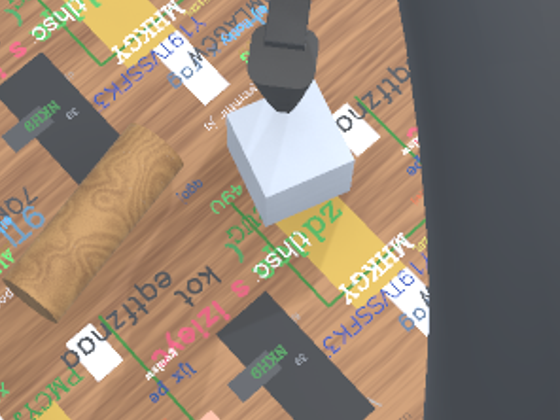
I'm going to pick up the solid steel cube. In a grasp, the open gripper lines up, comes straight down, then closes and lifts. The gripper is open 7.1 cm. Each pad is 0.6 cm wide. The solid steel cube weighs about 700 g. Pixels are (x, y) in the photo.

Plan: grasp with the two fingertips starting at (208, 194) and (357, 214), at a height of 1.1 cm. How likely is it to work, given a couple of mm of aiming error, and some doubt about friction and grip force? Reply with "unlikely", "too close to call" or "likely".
unlikely
